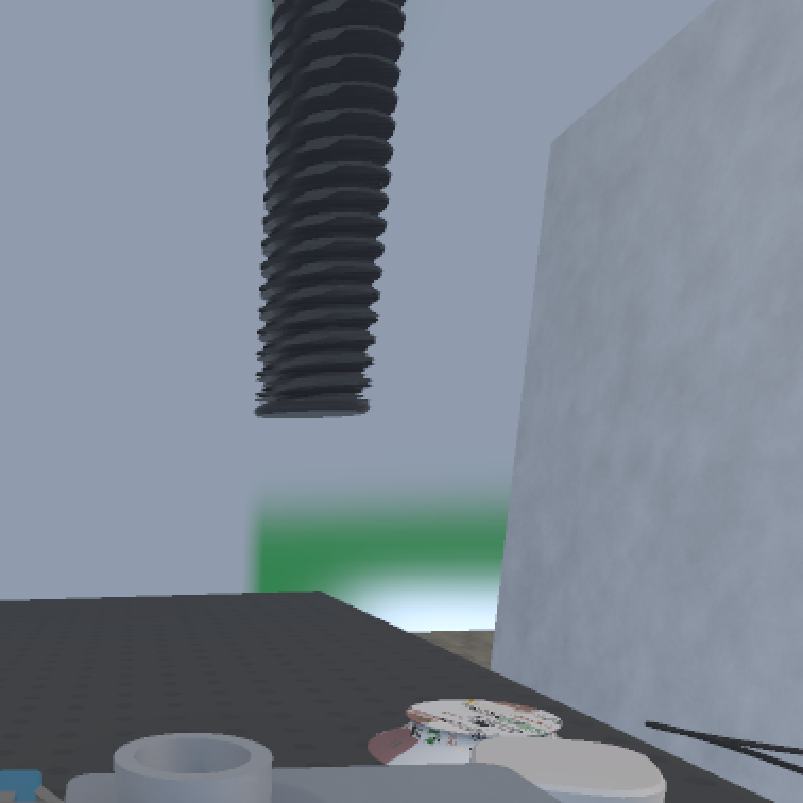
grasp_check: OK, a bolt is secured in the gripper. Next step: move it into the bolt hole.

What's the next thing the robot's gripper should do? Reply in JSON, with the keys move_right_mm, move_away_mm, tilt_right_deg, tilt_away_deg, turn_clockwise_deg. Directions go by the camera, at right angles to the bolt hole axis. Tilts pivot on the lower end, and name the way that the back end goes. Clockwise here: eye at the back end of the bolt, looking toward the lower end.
{"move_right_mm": -19.2, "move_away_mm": -15.0, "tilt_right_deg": -1, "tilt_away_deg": 2, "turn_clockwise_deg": 0}
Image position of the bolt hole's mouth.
(192, 754)
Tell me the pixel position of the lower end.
(310, 415)
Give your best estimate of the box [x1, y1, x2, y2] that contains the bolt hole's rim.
[134, 738, 251, 773]
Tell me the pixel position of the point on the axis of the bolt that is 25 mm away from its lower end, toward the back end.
(322, 247)
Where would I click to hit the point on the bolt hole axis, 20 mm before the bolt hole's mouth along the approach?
(192, 644)
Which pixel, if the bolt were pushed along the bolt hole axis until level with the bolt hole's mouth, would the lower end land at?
(297, 733)
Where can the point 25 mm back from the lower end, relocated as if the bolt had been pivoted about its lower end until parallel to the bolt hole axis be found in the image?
(317, 248)
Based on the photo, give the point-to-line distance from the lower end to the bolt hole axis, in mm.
24.4
